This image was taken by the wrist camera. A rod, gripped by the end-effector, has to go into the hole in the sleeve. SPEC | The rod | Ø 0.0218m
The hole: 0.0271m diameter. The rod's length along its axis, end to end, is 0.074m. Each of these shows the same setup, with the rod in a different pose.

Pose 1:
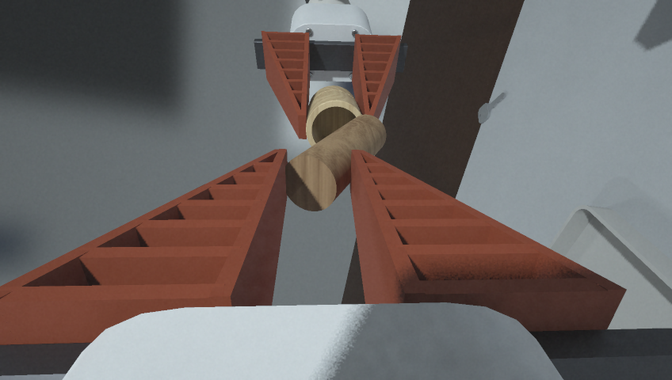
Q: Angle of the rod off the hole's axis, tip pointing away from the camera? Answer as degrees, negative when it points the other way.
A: 9
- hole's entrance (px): [335, 130]
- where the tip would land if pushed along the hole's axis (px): [365, 130]
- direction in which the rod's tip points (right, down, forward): [0.34, -0.38, 0.86]

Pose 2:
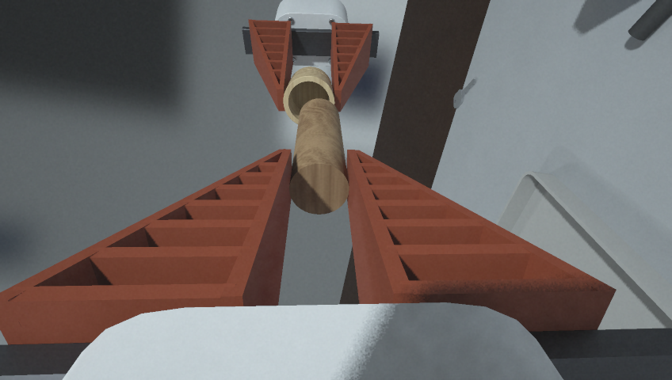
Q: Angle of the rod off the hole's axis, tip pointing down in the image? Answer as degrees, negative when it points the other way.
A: -6
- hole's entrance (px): [309, 102]
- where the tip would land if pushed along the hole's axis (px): [319, 101]
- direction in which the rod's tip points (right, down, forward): [-0.06, -0.53, 0.85]

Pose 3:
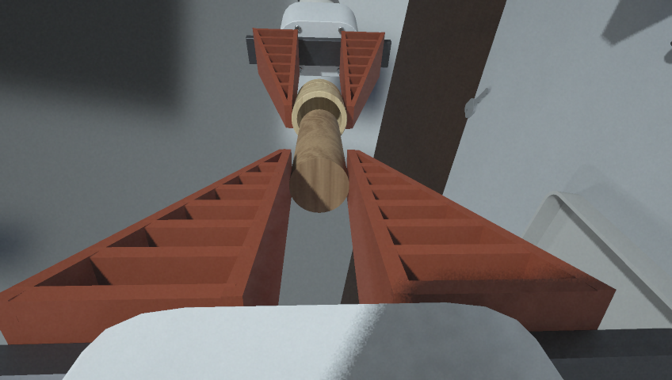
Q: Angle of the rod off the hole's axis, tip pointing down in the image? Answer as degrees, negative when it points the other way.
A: 0
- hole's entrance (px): [319, 119]
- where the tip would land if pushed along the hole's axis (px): [319, 119]
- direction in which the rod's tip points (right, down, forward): [-0.06, -0.44, 0.90]

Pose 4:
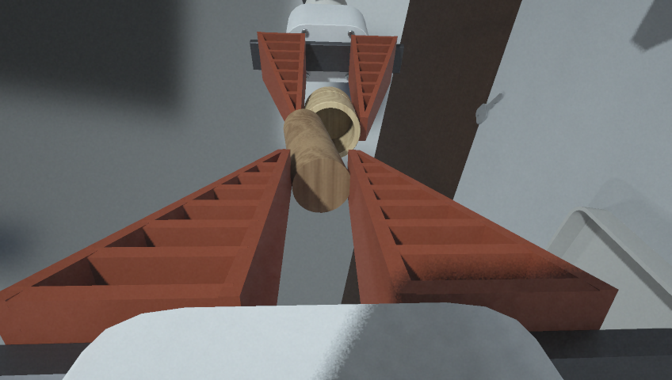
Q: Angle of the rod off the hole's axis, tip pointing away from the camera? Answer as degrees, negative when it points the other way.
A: 0
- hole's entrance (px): [330, 131]
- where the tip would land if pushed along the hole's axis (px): [303, 127]
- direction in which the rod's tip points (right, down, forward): [-0.19, -0.44, 0.88]

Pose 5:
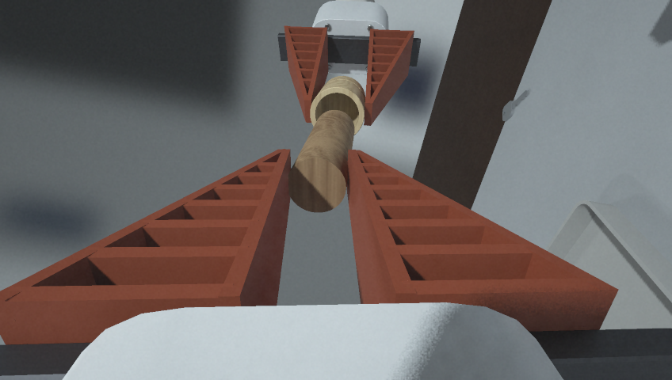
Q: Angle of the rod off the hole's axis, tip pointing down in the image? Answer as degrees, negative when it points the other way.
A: 0
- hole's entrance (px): [337, 115]
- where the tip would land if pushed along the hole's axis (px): [338, 118]
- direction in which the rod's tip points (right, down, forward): [0.07, -0.44, 0.90]

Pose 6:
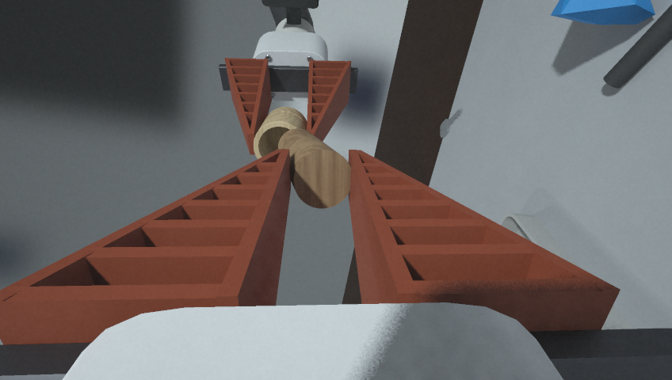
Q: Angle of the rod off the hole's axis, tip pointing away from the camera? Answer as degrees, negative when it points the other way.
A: 11
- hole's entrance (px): [280, 147]
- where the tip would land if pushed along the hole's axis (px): [300, 134]
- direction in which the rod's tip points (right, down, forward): [-0.25, -0.27, 0.93]

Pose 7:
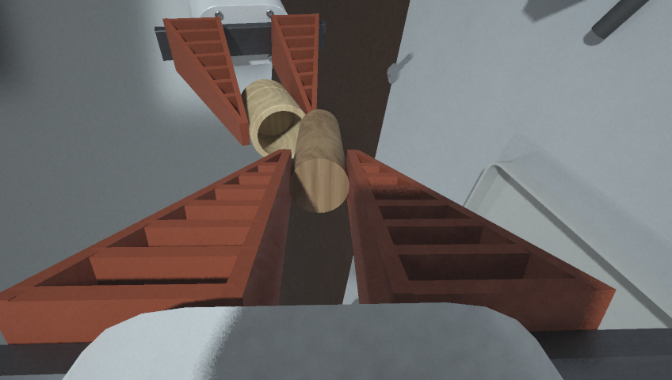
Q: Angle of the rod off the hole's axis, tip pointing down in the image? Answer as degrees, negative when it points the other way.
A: 9
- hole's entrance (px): [282, 134]
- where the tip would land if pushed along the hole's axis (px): [316, 126]
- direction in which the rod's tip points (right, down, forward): [-0.06, -0.44, 0.90]
